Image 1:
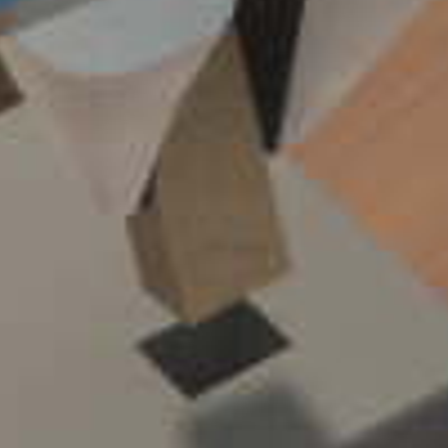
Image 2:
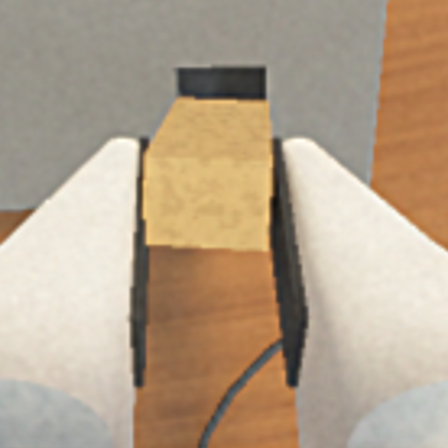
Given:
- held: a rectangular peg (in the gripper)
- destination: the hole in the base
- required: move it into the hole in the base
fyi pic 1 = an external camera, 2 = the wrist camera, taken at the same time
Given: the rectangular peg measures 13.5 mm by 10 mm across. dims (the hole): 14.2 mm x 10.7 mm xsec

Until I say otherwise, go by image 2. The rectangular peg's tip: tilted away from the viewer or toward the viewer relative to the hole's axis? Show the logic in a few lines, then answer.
If it were straight, the rectangular peg would be seen about 27° from end-on
It's seen about 13° from end-on
Its tail end leans 27 - 13 = 14° toward the viewer, so its tip points away from the viewer
So: Away
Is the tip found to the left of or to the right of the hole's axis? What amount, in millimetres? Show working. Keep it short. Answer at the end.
Tip at [221, 133], hole at [220, 98]
Gap along the axis ≈ 10.7 mm
Pushed straight in, it lands at [221, 103]
Its miss has a component of 0.7 px to the right
Scale that way ≈ 6.29 px/mm
Offset = 0.7 / 6.29 = 0.1 mm
So: 0.1 mm right
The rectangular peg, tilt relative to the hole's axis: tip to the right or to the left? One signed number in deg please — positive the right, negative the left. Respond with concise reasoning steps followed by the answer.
Tip at [221, 133]
30 mm back along its center line: [209, 190]
If it were straight, that would be at [222, 248]
The difference has a component of 12.8 px to the left
At about 8.69 px/mm, that's 12.8 / 8.69 = 1.5 mm
Its tail end leans asin(1.5 / 30) = 3° that way, so its tip points to the right
So: 3
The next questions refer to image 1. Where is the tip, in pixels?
[217, 280]
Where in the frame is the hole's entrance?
[214, 344]
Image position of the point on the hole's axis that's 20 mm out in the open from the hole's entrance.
[210, 214]
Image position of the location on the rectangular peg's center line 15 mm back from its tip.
[189, 167]
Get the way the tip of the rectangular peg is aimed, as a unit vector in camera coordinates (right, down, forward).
[0.20, 0.86, 0.47]
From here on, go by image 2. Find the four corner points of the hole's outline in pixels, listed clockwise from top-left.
[174, 67], [265, 65], [265, 127], [177, 129]
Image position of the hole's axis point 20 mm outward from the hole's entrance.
[220, 157]
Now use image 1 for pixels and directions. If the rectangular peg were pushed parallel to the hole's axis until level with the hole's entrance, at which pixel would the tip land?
[219, 349]
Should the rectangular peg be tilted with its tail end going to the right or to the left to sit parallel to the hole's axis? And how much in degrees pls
10° right
